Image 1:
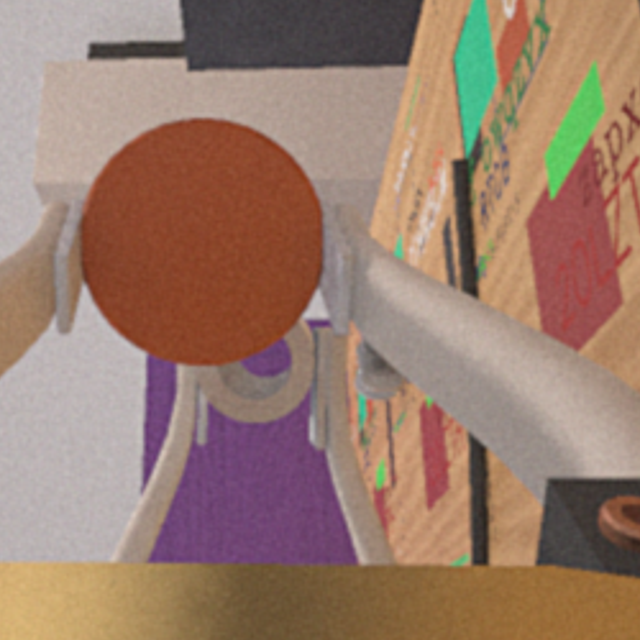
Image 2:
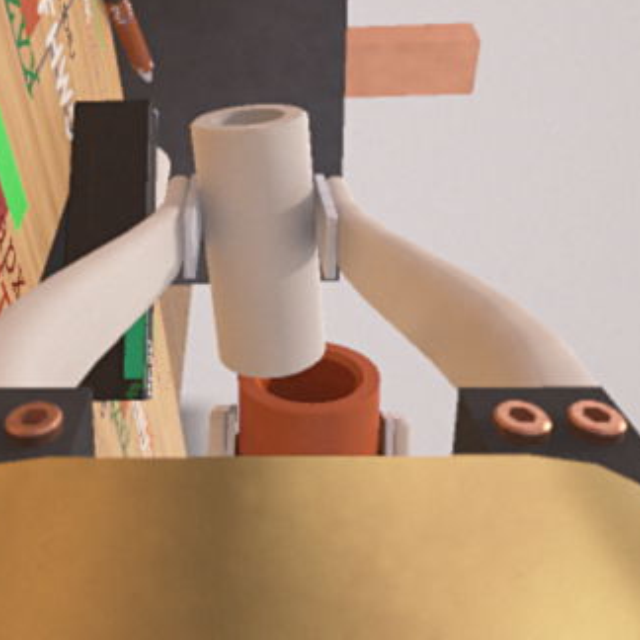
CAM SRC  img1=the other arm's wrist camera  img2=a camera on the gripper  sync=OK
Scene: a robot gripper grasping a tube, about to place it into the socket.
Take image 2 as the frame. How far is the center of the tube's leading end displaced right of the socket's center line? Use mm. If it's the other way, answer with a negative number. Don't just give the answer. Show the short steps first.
Tip at (271, 348), socket at (308, 373)
Gap along the axis ≈ 21.5 mm
Pushed straight in, it lands at (271, 424)
Its miss has a component of 36.6 px left
Scale that way ≈ 3.67 px/mm
Offset = 36.6 / 3.67 = 10.0 mm
So: -10.0

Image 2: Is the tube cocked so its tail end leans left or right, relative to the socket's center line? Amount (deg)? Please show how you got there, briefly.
Tip at (271, 348)
50 mm back along its center line: (252, 156)
If it were straight, that would be at (272, 153)
The difference has a component of 19.4 px left
At about 4.3 px/mm, that's 19.4 / 4.3 = 4.5 mm
Its tail end leans asin(4.5 / 50) = 5° that way, so its tip points right
So: Left, 5 degrees

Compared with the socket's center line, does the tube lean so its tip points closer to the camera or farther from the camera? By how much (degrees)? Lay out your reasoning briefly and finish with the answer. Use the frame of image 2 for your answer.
Tip at (271, 348)
50 mm back along its center line: (252, 156)
If it were straight, that would be at (272, 153)
The difference has a component of 1.9 px closer to the camera
At about 1.0 px/mm, that's 1.9 / 1.0 = 1.9 mm
Its tail end leans asin(1.9 / 50) = 2° that way, so its tip points farther from the camera
So: Farther, 2 degrees

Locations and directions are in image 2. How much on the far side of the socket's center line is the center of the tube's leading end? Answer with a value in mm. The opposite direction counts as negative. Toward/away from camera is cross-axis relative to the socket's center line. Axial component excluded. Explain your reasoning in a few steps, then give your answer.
Tip at (271, 348), socket at (308, 373)
Gap along the axis ≈ 21.5 mm
Pushed straight in, it lands at (271, 424)
Its miss has a component of 51.9 px closer to the camera
Scale that way ≈ 1.97 px/mm
Offset = 51.9 / 1.97 = 26.3 mm
So: -26.3
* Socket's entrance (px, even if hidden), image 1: (203, 243)
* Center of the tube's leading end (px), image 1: (254, 362)
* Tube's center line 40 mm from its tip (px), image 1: (262, 351)
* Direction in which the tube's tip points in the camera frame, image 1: [-0.13, -0.09, -0.99]
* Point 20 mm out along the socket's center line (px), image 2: (309, 309)
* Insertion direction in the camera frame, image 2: [0.00, 0.97, 0.24]
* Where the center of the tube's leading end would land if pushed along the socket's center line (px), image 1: (257, 373)

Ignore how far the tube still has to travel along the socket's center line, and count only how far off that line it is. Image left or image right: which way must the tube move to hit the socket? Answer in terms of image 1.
Image left

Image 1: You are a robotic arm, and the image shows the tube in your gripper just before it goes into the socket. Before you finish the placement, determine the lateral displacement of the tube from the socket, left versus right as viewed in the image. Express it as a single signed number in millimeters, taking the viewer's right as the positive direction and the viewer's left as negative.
+10.8 mm

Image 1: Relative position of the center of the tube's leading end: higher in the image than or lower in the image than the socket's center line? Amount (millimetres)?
Lower, 26.0 mm

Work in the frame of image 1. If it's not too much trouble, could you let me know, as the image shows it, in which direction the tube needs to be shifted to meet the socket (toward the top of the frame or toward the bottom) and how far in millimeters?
Toward the top of the frame, 26.0 mm
